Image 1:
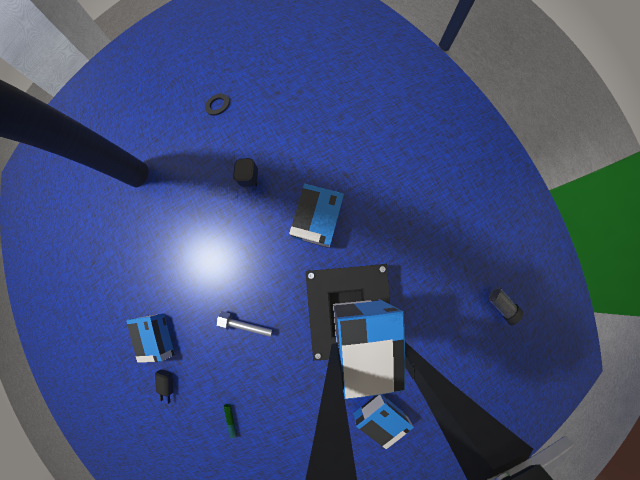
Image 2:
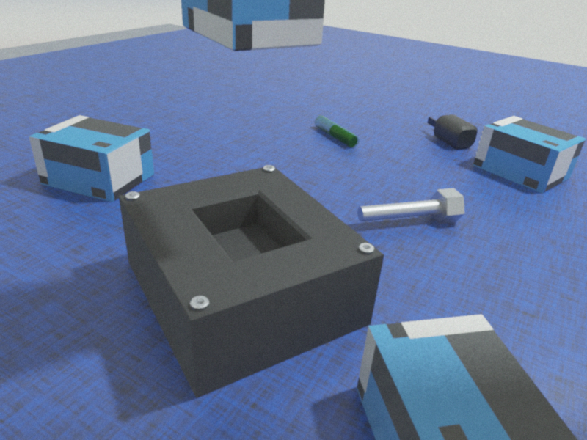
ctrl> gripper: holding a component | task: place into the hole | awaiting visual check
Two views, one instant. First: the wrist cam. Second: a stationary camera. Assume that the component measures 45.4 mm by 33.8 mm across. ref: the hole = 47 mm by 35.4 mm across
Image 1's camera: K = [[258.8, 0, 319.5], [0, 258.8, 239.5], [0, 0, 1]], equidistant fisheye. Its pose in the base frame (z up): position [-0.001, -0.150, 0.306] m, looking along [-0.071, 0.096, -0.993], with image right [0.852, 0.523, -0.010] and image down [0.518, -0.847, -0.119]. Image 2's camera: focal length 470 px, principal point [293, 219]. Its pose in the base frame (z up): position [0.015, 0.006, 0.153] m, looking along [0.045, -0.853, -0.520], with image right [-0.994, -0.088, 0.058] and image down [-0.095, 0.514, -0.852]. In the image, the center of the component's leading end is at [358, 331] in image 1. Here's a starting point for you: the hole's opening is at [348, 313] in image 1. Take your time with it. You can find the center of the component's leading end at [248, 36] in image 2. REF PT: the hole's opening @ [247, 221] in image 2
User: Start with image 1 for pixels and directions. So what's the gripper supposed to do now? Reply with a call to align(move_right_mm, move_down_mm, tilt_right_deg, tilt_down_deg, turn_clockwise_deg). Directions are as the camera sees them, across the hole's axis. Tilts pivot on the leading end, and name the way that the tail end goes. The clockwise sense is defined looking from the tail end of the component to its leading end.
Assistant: align(0.0, -0.1, 0, 0, 0)
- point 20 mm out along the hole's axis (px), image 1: [350, 317]
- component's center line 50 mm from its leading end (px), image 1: [370, 352]
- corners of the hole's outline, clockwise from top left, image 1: [329, 293], [363, 289], [366, 333], [332, 337]
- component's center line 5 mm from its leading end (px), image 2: [248, 21]
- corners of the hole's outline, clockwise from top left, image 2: [191, 206], [257, 191], [307, 237], [233, 259]
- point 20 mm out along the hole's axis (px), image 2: [247, 182]
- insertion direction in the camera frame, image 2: [-0.06, 0.85, 0.52]
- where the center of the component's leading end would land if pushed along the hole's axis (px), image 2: [247, 221]
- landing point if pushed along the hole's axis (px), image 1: [348, 314]
